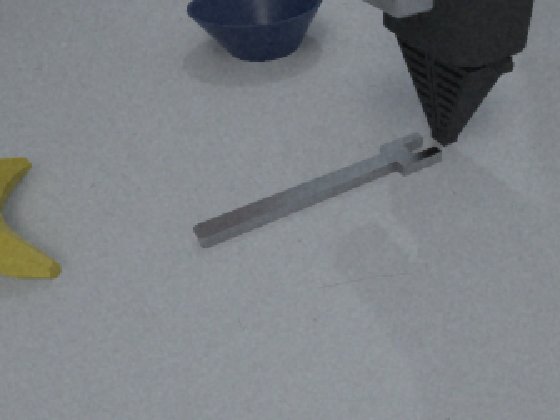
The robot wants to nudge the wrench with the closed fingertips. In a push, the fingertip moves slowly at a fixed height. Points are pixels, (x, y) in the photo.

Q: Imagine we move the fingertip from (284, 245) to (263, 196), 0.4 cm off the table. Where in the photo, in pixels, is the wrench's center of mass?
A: (335, 183)

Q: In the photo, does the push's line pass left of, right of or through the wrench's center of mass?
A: Left of it

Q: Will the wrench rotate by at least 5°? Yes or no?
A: Yes
